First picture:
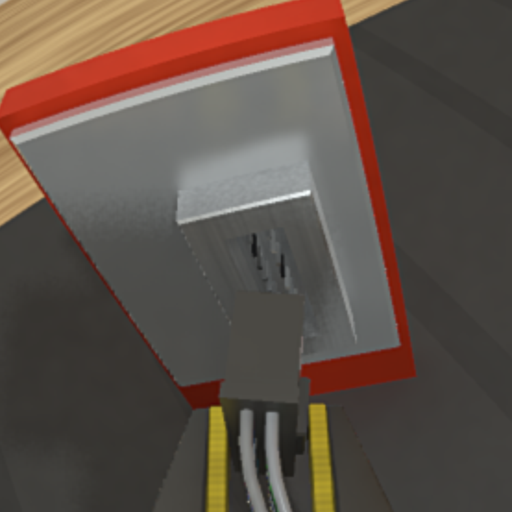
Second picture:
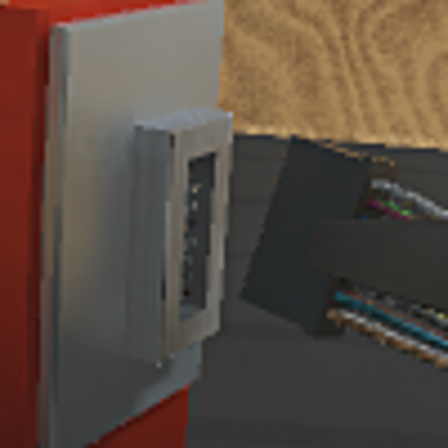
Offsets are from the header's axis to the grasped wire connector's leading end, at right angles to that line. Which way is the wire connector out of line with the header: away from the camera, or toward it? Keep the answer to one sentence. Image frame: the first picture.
It is out of line toward the camera.
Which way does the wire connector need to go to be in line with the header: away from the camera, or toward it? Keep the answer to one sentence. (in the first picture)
It needs to go away from the camera.
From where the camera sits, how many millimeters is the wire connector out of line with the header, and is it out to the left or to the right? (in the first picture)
1.2 mm, to the left
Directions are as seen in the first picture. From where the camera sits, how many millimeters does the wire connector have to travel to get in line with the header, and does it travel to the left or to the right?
1.2 mm, to the right
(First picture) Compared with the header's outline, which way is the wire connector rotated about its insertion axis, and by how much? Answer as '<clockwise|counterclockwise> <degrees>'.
clockwise 14
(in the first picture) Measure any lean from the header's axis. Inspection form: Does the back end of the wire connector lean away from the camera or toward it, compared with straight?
The back end leans 8° away from the camera.
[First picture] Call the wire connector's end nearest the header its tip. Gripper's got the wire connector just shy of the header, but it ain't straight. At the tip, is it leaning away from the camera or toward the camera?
Toward
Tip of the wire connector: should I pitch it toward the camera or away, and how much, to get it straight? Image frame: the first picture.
Away, 8°
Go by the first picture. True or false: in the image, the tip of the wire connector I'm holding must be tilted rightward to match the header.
False
